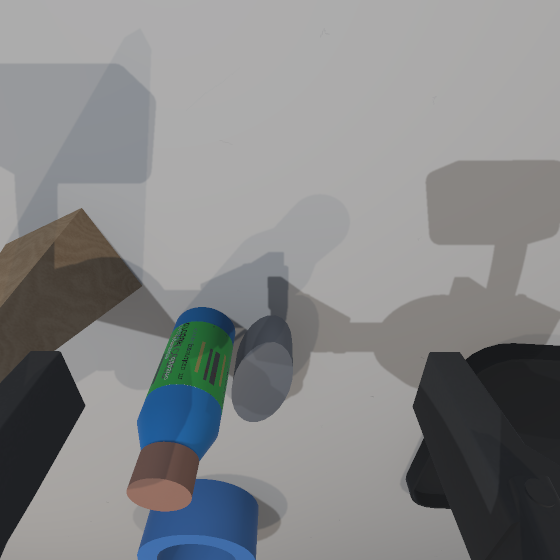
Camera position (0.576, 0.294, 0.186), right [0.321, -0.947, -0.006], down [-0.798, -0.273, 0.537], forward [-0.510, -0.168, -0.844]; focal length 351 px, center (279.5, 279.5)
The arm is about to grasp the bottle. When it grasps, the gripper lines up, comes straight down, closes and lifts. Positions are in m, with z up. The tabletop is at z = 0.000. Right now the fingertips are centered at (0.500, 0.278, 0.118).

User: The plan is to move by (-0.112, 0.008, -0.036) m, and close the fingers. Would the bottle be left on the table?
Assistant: Yes.

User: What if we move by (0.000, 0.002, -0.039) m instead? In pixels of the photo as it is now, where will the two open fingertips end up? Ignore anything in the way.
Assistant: (120, 299) and (381, 300)
